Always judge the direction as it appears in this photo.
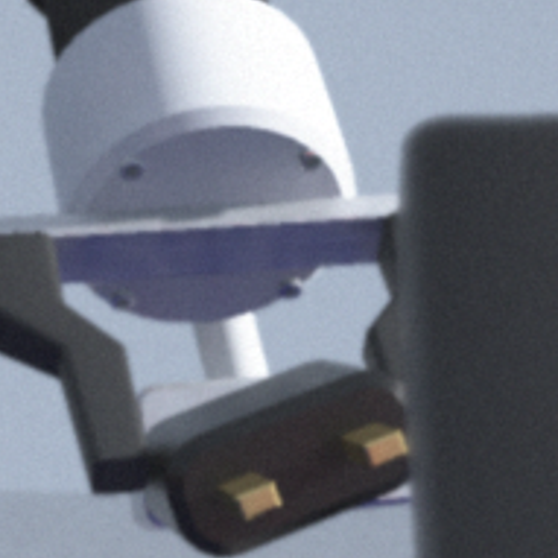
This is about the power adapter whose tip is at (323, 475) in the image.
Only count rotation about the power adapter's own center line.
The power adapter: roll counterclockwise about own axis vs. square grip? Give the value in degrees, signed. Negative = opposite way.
17
